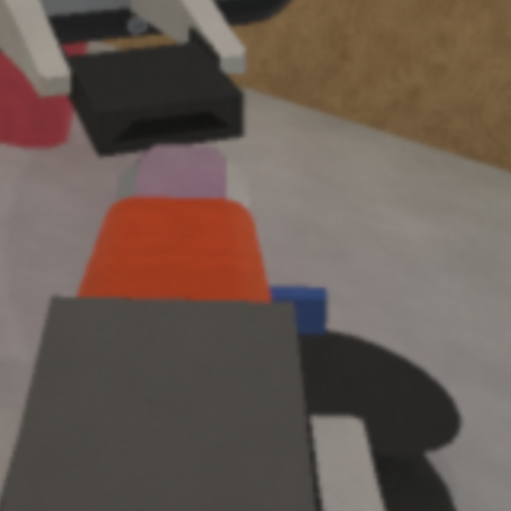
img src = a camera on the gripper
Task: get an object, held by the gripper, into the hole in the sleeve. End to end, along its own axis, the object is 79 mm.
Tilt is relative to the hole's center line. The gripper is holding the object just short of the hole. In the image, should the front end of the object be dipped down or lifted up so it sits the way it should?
down

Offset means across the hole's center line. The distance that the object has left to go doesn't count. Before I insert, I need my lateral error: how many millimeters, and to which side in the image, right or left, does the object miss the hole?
2 mm, left

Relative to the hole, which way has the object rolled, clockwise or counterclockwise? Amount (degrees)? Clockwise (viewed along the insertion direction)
0°

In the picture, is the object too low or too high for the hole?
It's too high in the picture.

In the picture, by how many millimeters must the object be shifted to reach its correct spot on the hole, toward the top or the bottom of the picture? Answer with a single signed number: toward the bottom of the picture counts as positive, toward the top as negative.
+1 mm

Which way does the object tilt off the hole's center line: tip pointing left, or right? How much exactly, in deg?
19° right

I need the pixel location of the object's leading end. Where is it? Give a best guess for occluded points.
(184,151)

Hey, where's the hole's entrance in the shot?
(172,125)

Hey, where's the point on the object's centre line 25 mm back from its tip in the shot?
(178,242)

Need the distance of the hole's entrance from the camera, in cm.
18.3 cm

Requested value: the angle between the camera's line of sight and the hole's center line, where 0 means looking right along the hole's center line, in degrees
30

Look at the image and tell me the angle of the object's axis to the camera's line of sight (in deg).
29

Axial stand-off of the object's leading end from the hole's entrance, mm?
12 mm

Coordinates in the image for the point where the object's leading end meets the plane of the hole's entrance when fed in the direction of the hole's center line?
(162,119)
